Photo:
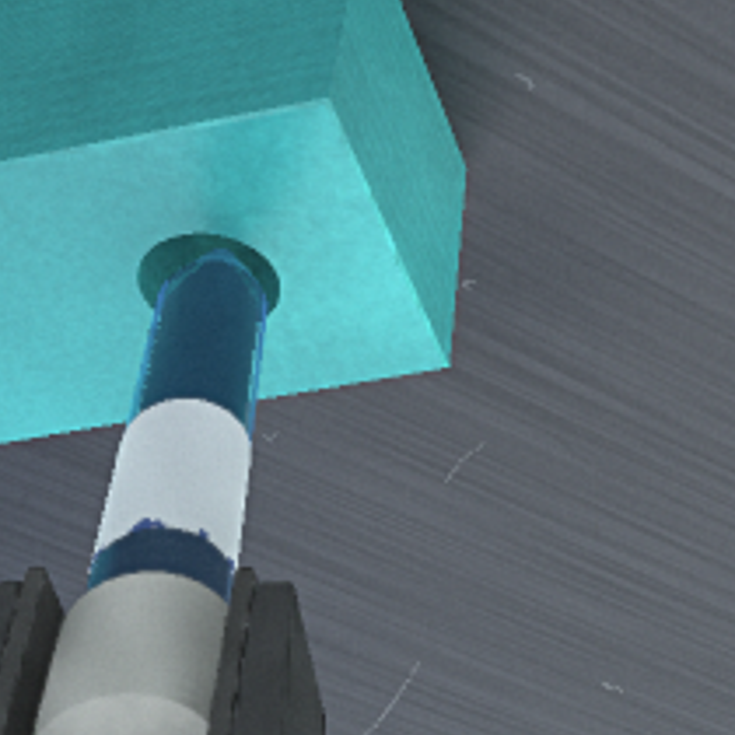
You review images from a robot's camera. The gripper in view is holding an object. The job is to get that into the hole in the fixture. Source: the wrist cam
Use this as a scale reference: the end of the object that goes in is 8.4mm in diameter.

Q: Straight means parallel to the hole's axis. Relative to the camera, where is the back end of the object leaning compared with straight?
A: Toward the camera
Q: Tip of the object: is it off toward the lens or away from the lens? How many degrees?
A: Away from the lens, 17°
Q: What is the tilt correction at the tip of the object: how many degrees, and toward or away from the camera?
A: 17° toward the camera
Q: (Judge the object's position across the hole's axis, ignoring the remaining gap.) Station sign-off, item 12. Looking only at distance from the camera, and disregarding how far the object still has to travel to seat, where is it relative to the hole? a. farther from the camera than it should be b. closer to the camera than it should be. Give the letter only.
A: b
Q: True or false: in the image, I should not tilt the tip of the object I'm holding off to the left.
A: True
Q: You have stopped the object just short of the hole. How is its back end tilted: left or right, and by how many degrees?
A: Right, 2°
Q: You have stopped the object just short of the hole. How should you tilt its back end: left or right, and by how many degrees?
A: Left, 2°
